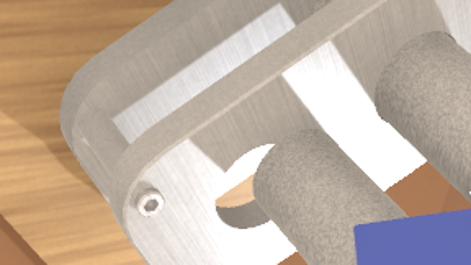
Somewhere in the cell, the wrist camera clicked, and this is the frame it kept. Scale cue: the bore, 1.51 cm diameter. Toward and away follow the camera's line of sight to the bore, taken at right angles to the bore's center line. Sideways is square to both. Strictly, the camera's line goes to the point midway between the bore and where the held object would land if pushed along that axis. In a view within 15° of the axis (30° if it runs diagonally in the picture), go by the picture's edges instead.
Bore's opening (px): [260, 187]
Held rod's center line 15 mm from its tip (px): [348, 231]
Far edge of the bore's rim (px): [282, 212]
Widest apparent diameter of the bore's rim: 102 px
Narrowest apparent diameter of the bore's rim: 68 px
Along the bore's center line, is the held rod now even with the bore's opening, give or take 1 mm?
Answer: Yes
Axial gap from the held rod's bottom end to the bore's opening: 0.2 mm
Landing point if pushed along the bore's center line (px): [294, 170]
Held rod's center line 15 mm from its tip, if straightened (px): [347, 231]
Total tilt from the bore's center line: 1°
